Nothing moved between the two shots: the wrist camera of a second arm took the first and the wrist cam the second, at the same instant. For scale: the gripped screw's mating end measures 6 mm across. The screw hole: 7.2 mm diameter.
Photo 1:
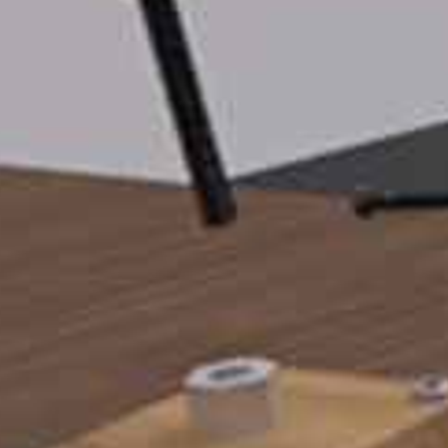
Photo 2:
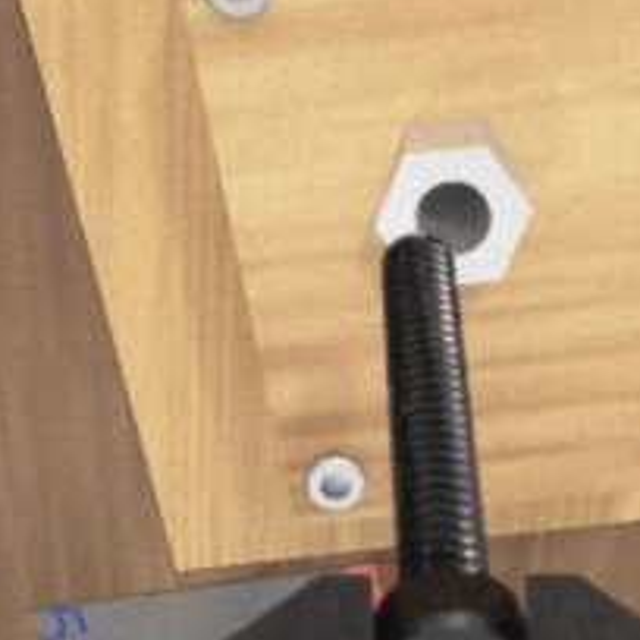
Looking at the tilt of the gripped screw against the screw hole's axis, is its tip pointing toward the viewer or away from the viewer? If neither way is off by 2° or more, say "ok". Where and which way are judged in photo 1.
Away
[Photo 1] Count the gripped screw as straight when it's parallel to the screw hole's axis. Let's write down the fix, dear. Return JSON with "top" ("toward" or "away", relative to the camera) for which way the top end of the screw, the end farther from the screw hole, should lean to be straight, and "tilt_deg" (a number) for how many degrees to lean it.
{"top": "away", "tilt_deg": 10}
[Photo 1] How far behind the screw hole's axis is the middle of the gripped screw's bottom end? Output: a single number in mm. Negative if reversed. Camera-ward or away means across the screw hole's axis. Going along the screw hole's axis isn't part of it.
5.0
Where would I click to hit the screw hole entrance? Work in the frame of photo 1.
(230, 373)
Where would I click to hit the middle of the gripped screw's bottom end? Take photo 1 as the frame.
(220, 222)
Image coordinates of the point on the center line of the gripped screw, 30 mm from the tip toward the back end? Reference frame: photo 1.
(167, 37)
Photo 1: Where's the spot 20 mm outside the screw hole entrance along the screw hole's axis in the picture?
(211, 244)
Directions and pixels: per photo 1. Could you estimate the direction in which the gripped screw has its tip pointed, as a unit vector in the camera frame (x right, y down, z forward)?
[0.24, 0.90, 0.37]
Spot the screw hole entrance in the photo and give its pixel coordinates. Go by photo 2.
(453, 218)
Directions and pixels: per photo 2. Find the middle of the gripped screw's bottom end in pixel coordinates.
(417, 262)
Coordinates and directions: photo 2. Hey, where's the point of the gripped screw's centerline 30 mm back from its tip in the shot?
(439, 525)
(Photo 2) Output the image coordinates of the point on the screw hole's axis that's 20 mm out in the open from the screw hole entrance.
(453, 305)
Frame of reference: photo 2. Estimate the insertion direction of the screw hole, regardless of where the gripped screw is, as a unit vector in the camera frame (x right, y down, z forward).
[0.00, -0.57, 0.82]
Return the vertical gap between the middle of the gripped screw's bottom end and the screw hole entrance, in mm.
22.1 mm
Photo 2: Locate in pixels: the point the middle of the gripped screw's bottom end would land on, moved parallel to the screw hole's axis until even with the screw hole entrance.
(421, 170)
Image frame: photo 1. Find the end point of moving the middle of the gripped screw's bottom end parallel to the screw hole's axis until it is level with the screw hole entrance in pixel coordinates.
(241, 362)
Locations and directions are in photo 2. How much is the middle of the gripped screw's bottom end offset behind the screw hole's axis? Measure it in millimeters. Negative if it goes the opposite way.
-4.4
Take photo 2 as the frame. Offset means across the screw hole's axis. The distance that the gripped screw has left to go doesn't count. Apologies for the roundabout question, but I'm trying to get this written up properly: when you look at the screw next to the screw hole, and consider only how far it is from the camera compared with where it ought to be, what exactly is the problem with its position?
It's too close to the camera
